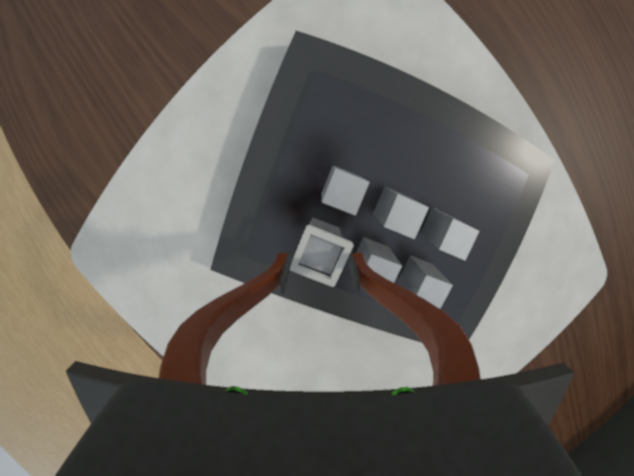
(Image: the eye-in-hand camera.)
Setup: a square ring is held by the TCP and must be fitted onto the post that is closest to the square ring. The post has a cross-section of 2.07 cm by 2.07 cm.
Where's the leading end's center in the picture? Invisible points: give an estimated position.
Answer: [320, 255]
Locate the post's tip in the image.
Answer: [320, 253]
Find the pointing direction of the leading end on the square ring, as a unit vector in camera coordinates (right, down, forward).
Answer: [0.01, -0.26, 0.96]
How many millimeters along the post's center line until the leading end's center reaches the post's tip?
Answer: 3.2 mm
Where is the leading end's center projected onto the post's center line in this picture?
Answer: [320, 255]
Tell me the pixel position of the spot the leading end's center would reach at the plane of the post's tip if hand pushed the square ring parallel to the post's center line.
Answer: [320, 253]
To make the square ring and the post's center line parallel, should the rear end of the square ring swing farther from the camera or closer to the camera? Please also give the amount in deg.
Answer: 0 degrees
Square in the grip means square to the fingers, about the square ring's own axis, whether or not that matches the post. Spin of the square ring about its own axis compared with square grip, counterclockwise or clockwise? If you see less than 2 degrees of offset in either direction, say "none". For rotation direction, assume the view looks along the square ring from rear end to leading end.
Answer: Clockwise
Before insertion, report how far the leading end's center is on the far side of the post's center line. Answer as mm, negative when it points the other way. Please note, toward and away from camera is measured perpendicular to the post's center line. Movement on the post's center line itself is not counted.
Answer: 0.0
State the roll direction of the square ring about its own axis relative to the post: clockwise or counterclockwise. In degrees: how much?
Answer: Clockwise, 1 degree
